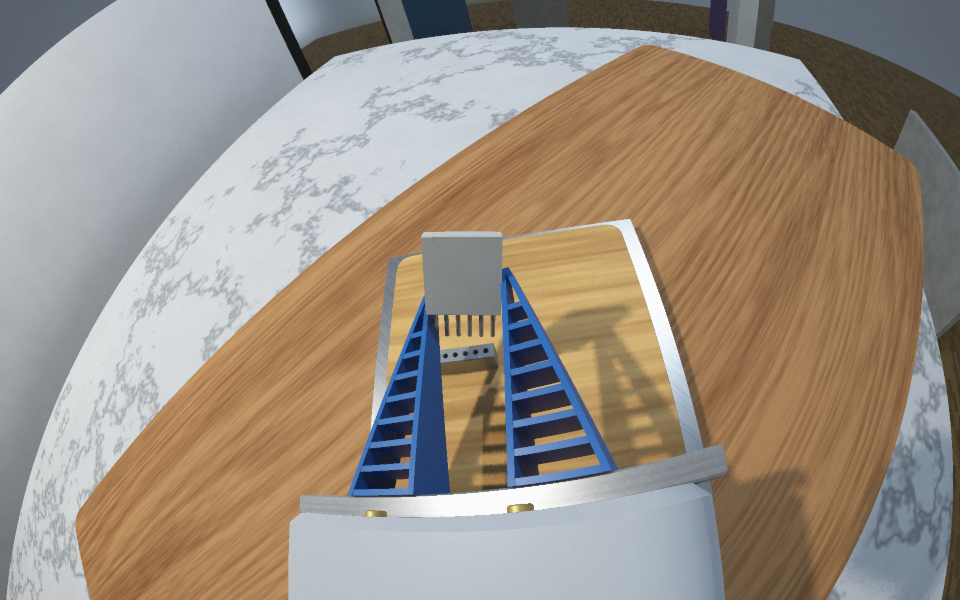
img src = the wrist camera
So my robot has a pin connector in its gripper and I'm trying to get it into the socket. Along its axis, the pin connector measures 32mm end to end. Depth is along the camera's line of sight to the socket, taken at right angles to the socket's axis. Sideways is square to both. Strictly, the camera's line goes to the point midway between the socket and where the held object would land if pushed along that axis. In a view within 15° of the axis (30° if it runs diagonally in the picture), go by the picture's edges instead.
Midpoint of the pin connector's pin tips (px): (464, 335)
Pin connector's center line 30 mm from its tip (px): (462, 241)
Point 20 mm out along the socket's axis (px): (443, 324)
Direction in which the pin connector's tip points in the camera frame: [0.00, 0.90, 0.44]
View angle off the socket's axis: 30°
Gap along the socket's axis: 13 mm

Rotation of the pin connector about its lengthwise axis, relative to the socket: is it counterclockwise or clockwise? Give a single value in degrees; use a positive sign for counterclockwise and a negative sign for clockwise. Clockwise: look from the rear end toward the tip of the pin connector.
0

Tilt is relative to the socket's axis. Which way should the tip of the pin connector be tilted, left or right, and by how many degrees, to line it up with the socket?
Right, 22 degrees

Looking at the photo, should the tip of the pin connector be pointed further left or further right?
It should be pointed further right.

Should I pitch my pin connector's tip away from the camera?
Yes.

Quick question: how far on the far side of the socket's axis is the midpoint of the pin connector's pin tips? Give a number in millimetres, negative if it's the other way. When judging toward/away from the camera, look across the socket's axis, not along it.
-2
